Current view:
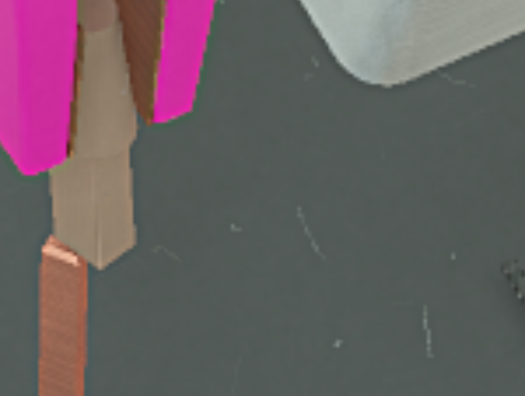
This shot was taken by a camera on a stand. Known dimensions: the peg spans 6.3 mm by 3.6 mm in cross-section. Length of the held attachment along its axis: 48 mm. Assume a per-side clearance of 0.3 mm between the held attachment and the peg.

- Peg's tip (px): [65, 246]
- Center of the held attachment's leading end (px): [94, 241]
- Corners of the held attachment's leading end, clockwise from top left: [53, 237], [89, 211], [136, 244], [100, 271]
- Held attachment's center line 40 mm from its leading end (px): [81, 47]
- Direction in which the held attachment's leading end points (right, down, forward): [0.05, 0.80, 0.59]
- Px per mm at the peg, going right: 6.5
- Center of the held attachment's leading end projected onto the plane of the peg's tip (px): [94, 245]

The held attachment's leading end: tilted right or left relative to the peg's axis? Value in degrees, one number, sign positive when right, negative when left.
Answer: 4

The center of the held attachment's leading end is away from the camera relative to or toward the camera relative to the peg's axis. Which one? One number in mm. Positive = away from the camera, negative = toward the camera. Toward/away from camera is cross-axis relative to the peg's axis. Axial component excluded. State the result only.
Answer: 0.3

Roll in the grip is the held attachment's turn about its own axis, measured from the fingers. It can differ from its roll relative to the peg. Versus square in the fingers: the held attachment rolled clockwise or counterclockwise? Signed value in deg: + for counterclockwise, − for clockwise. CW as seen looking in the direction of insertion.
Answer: 14

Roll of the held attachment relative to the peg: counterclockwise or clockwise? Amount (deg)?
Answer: Clockwise, 21 deg

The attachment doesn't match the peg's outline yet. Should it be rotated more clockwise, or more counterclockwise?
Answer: It should be rotated more counterclockwise.

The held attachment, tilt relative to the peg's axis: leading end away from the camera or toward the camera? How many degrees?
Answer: Toward, 5 deg
